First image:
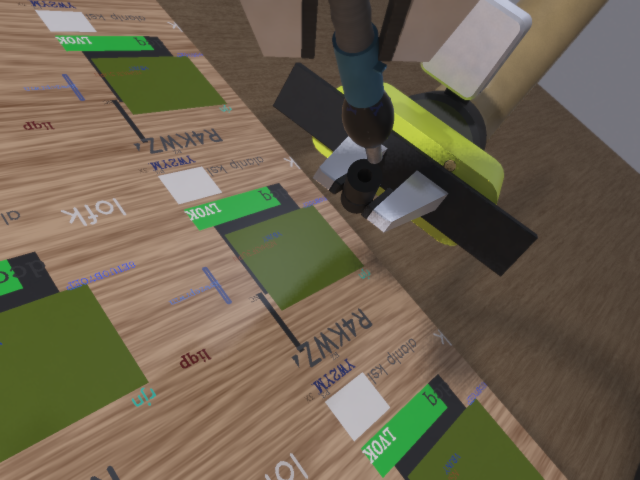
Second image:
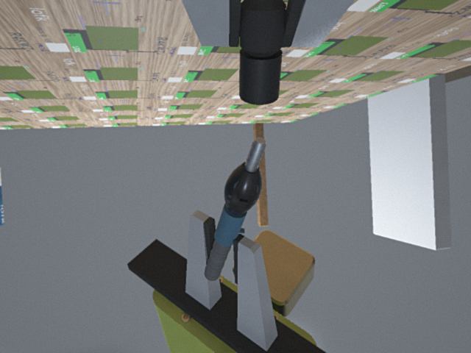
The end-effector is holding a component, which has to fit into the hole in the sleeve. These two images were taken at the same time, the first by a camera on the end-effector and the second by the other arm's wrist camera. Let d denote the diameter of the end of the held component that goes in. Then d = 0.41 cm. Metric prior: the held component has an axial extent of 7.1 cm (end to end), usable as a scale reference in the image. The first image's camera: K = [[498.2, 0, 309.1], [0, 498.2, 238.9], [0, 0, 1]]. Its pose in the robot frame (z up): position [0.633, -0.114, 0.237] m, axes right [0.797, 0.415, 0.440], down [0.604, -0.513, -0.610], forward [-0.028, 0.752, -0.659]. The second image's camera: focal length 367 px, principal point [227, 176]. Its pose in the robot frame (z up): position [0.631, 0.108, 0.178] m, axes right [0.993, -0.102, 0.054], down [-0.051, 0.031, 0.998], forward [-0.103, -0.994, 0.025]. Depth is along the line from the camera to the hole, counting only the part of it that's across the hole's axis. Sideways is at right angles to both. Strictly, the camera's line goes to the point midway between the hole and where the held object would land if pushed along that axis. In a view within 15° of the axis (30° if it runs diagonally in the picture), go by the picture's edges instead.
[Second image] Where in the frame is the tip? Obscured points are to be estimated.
[260, 140]

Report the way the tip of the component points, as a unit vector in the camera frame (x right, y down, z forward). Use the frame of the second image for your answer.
[0.23, -0.72, -0.66]

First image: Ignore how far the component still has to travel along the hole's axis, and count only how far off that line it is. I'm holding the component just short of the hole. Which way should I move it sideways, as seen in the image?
Left.

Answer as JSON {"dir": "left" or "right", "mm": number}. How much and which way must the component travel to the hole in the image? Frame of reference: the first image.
{"dir": "left", "mm": 1}

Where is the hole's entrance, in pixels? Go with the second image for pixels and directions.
[259, 95]

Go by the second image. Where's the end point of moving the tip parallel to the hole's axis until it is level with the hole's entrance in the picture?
[262, 95]

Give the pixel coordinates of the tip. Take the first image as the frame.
[375, 158]

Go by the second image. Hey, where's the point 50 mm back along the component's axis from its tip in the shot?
[222, 244]

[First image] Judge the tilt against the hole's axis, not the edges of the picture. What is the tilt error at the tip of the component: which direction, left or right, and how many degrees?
Right, 14.3°

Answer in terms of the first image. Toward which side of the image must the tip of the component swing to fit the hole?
Left

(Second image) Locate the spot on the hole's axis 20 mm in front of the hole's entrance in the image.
[256, 157]

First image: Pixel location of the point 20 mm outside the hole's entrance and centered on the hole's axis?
[375, 147]

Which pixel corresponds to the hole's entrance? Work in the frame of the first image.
[364, 175]

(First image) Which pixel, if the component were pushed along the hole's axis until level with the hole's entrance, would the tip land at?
[367, 177]

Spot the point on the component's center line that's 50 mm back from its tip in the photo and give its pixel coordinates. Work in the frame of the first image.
[352, 19]

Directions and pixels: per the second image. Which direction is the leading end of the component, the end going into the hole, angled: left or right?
right
